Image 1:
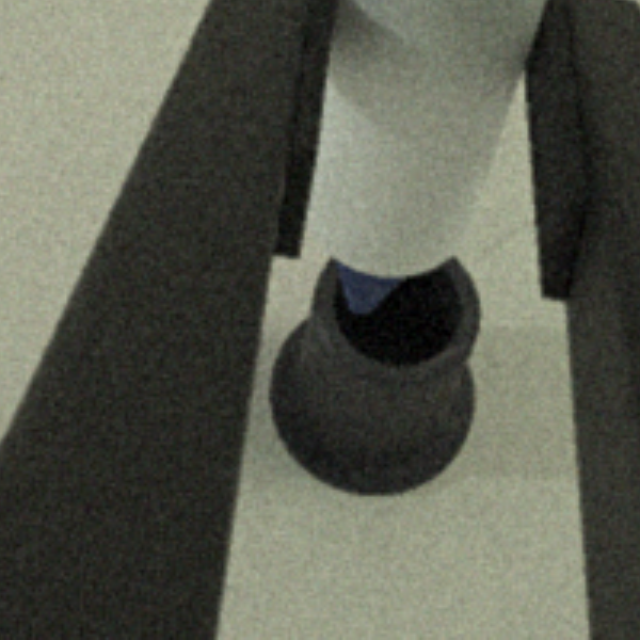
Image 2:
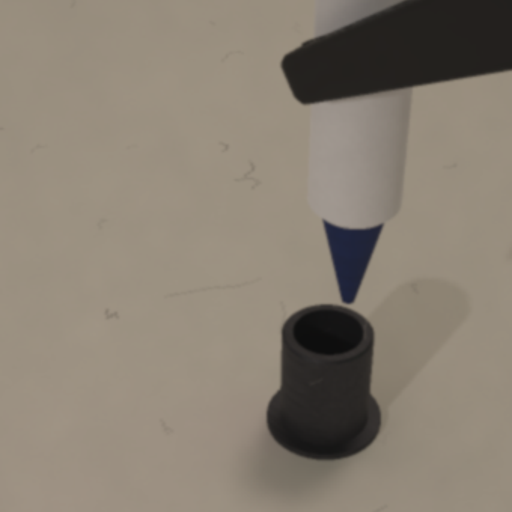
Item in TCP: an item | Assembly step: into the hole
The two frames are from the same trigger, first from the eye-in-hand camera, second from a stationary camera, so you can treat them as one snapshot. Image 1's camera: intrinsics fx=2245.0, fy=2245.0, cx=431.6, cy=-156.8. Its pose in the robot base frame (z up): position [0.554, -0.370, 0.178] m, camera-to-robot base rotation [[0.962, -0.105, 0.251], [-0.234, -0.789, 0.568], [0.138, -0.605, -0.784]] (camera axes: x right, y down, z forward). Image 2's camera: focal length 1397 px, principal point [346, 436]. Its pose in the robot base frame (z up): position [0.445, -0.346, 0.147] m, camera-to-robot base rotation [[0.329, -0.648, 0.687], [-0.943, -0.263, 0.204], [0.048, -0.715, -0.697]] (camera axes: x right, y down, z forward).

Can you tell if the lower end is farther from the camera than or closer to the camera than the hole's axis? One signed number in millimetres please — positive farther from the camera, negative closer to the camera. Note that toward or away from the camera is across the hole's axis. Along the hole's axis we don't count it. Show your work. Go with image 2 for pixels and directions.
Image 2: lower end at [348, 299], hole at [328, 331]
Image 1: lower end at [360, 302], hole at [397, 305]
Let g be the gap along the axis, d the offset away from image 2's camera, and s the offset to the right in image 2
s ≈ 2.5 mm
In image 2 it looks 4.4 mm out along the axis: 0.77 g + 0.64 d - 0.01 s = 4.4
In image 1 it looks -2.7 mm across the axis (right is positive): 0.71 d + 0.71 s = -2.7
Solving: g = 11.0 mm, d = -6.3 mm
Answer: -6.3
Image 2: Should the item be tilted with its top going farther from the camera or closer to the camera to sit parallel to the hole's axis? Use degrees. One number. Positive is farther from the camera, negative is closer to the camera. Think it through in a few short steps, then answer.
If it were straight, the item would be seen about 51° from end-on
It's seen about 51° from end-on
Its top leans 51 - 51 = 0°
Answer: 0
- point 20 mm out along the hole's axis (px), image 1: [432, 181]
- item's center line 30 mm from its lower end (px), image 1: [414, 90]
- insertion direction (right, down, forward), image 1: [-0.14, 0.61, 0.78]
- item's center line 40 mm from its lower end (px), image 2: [366, 27]
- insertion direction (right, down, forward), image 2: [-0.05, 0.72, 0.70]
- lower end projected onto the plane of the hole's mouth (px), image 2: [344, 361]
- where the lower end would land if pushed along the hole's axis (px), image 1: [344, 366]
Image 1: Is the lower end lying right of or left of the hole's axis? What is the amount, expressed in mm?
left, 2.8 mm
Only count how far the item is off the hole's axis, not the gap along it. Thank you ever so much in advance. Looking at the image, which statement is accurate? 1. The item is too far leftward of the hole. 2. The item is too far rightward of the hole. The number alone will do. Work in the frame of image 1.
1
